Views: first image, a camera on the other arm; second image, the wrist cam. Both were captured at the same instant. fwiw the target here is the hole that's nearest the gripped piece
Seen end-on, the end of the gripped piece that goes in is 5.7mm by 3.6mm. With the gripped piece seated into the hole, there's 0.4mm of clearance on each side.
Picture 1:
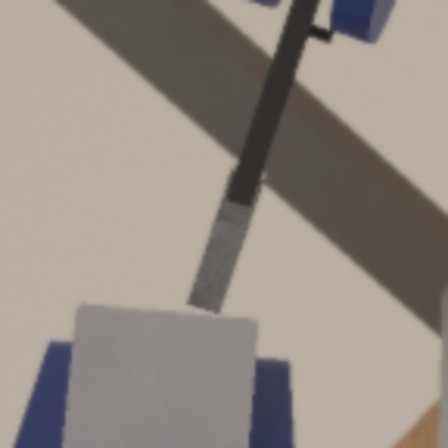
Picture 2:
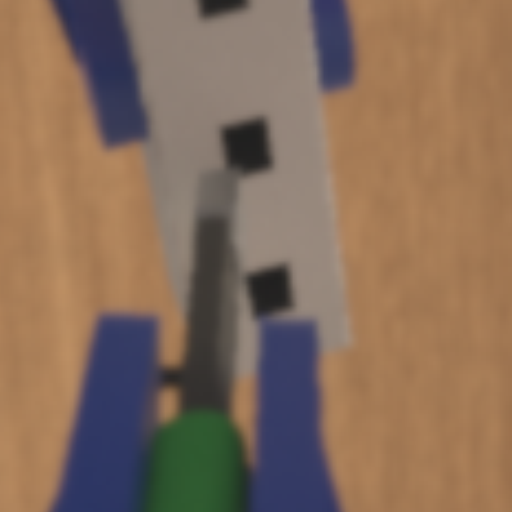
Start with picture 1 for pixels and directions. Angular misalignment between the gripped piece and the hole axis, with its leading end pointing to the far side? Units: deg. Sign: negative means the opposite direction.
19
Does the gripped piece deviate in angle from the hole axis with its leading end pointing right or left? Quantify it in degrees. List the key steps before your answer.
Leading end at (205, 303)
30 mm back along its center line: (295, 33)
If it were straight, that would be at (229, 29)
The difference has a component of 62.9 px right
At about 9.52 px/mm, that's 62.9 / 9.52 = 6.6 mm
Its tail end leans asin(6.6 / 30) = 13° that way, so its leading end points left
So: 13° left
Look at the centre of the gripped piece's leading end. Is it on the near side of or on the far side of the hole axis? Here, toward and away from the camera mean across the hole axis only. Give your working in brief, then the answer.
Picture 1: leading end at (205, 303), hole at (171, 327)
Picture 2: leading end at (223, 197), hole at (247, 148)
Let g be the gap along the axis, d the offset away from picture 1's camera, and s the offset to the right in picture 1
s ≈ 3.3 mm
In picture 1 it looks 2.9 mm out along the axis: 1.0 g - 0.05 d = 2.9
In picture 2 it looks 3.2 mm out along the axis: 0.67 g + 0.74 d - 0.11 s = 3.2
Solving: g = 3.0 mm, d = 2.1 mm
So: far side
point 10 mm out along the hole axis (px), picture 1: (180, 233)
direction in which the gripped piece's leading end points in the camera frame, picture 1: [-0.33, 0.92, 0.20]
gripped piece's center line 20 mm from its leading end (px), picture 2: (215, 304)
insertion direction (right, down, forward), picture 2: [-0.32, -0.63, 0.70]
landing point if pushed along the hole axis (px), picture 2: (215, 176)
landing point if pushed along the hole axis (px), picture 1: (202, 331)
